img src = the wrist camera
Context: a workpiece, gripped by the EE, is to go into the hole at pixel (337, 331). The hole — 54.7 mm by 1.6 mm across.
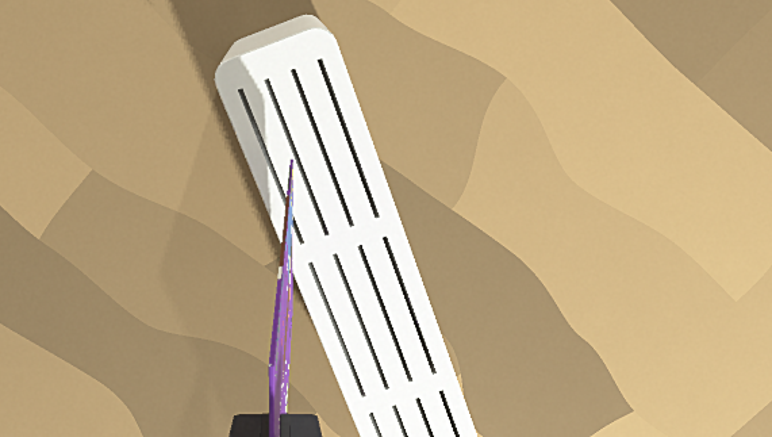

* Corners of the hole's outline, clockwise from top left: x=308, y=265, x=312, y=263, x=365, y=394, x=361, y=396
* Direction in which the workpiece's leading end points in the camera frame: [0.06, -0.29, 0.95]
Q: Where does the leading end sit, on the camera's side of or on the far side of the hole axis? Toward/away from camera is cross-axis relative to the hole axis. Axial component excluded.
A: Camera's side
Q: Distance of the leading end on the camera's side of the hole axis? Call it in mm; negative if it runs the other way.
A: 38.9
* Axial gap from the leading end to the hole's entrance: 7.9 mm
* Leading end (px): x=291, y=240
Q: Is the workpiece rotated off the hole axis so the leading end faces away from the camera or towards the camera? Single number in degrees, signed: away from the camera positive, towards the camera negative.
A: -3
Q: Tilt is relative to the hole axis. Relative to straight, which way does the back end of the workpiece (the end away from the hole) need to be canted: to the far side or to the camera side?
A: Camera side
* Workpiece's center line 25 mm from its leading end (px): x=287, y=287
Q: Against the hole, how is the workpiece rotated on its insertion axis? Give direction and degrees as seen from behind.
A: Clockwise 21°
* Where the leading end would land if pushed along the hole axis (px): x=290, y=229
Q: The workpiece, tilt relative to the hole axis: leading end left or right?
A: Right
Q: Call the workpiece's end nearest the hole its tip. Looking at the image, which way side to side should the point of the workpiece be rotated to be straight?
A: Left
